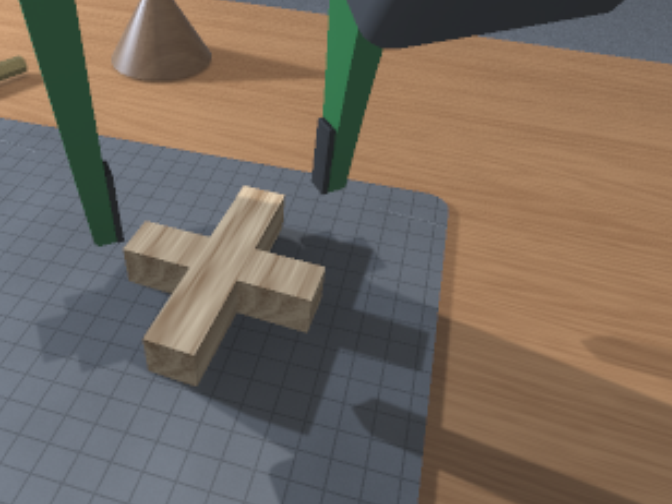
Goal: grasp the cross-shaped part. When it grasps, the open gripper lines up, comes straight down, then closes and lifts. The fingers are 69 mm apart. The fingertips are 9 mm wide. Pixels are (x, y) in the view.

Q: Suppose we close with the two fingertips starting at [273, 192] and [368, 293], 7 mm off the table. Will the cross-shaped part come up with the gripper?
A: No
